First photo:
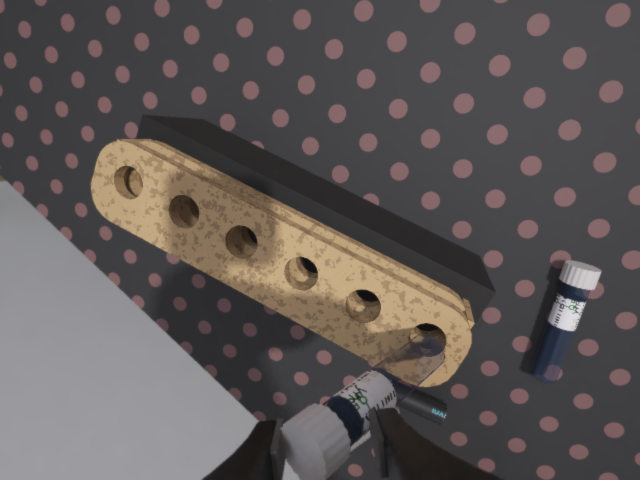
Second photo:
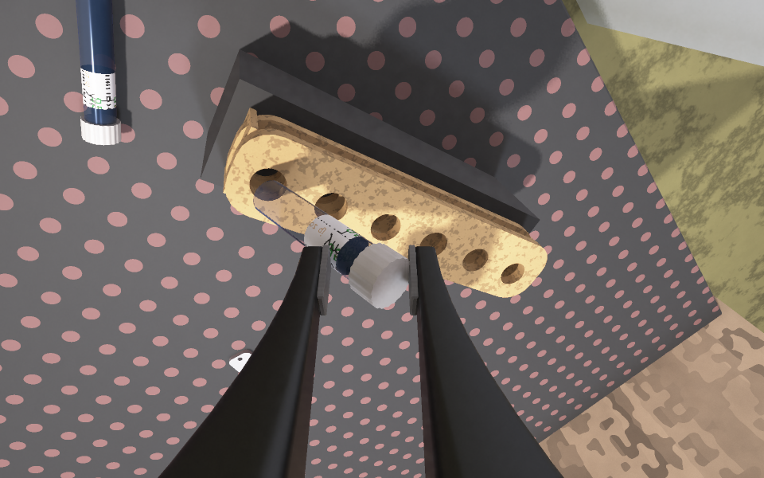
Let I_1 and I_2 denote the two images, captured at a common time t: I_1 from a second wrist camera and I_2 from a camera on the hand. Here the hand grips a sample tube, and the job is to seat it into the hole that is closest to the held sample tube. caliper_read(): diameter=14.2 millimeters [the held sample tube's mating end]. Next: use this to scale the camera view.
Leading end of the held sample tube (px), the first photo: (429, 349)
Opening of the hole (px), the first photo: (427, 340)
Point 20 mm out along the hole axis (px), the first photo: (427, 365)
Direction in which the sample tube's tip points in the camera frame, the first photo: [0.67, -0.21, 0.71]
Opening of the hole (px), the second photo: (268, 185)
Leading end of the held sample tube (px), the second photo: (267, 196)
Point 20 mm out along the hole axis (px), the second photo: (271, 208)
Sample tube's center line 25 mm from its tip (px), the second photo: (304, 221)
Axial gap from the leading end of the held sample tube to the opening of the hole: 8.9 mm
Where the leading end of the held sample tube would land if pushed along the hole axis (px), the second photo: (266, 186)
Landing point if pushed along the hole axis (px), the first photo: (428, 339)
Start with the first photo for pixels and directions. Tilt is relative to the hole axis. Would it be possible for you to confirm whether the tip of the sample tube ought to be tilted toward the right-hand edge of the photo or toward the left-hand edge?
It ought to be tilted toward the left-hand edge.
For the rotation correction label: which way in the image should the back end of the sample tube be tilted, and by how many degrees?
Right, 28°
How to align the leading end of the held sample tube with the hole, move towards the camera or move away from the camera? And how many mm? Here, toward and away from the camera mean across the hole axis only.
0.4 mm away
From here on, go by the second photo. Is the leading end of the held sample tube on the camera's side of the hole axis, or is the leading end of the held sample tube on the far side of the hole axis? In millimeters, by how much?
0.5 mm to the far side
